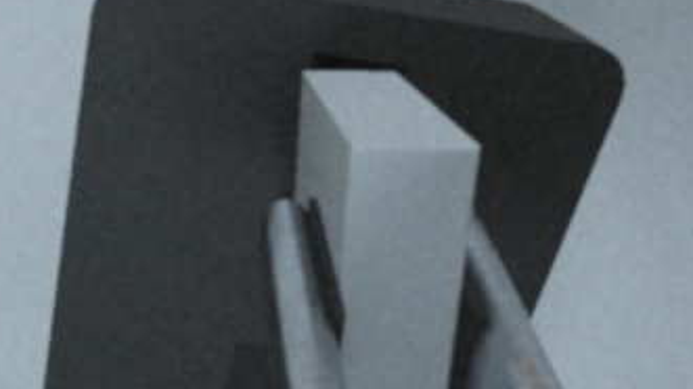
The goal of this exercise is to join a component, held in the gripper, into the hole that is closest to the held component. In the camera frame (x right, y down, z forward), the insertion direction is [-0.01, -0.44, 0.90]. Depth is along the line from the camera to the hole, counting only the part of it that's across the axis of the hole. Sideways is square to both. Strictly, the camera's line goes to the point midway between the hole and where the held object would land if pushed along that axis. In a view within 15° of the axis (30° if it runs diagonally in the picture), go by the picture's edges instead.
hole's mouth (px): [330, 175]
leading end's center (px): [339, 192]
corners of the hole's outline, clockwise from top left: [315, 52], [408, 67], [344, 284], [261, 272]
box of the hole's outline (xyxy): [261, 52, 408, 284]
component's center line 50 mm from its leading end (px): [393, 297]
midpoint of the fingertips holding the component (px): [362, 245]
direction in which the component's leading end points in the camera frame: [0.01, -0.35, 0.94]
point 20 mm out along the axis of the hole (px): [348, 215]
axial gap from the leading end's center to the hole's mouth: 0.009 m
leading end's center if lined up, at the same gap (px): [337, 192]
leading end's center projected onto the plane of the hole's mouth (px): [331, 175]
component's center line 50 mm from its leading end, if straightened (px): [396, 323]
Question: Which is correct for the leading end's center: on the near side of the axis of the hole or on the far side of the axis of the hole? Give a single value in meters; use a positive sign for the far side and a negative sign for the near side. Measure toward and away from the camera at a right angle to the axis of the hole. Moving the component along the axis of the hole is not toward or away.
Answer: 0.000
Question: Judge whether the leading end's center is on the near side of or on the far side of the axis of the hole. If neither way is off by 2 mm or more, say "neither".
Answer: neither
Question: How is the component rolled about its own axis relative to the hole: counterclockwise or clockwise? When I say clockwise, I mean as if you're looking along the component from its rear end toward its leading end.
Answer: counterclockwise
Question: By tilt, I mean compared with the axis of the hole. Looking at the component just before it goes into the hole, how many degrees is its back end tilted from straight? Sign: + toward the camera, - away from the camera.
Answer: +5°
